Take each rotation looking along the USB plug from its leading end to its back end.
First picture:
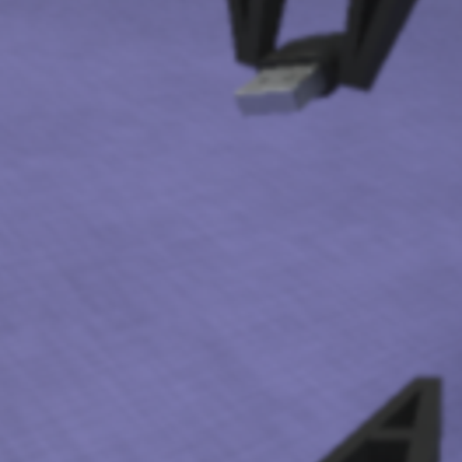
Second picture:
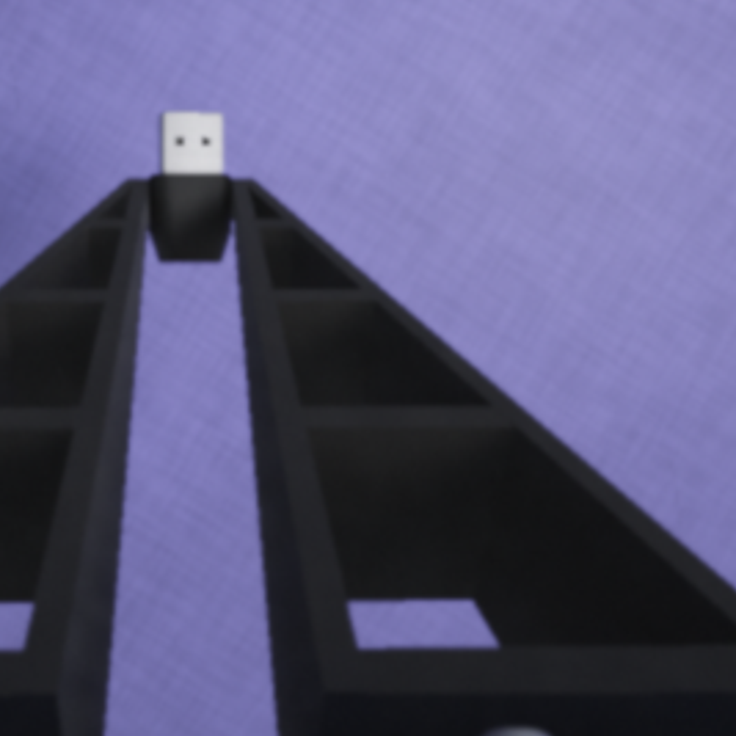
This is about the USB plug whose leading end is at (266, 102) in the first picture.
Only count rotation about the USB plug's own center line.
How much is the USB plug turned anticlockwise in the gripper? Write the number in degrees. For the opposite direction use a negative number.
16
